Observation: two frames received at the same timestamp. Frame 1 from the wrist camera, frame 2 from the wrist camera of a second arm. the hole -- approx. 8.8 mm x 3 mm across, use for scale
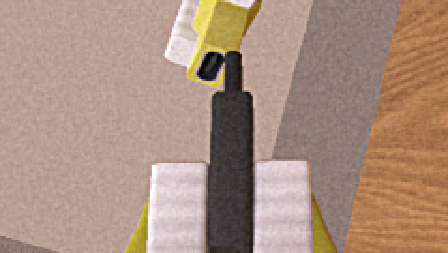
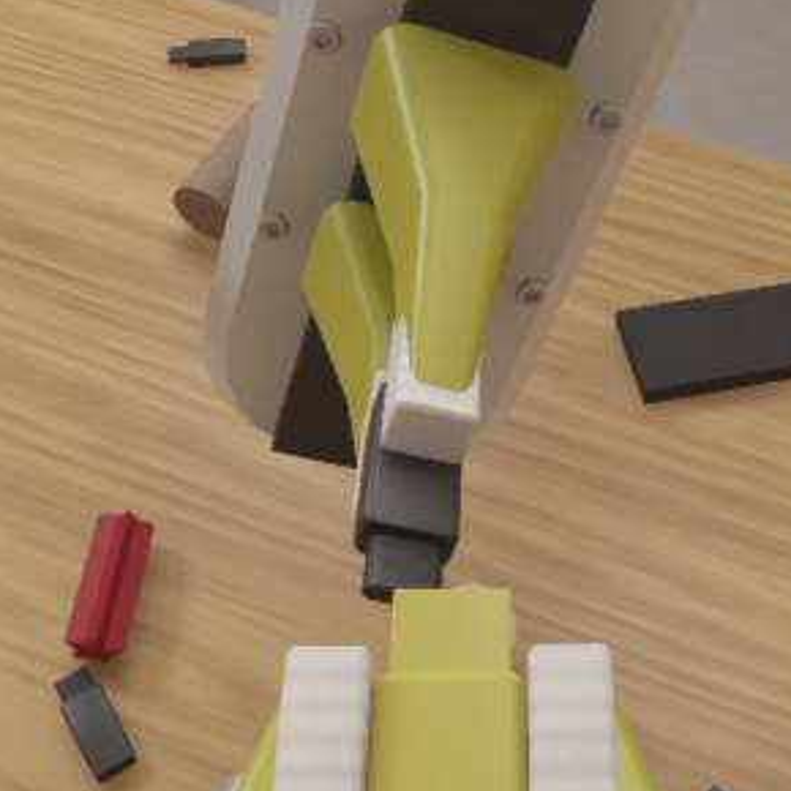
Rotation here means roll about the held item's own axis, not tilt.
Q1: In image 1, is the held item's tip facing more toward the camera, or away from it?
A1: Away
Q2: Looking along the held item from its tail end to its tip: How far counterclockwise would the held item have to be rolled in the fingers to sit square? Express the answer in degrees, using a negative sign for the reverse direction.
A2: 0
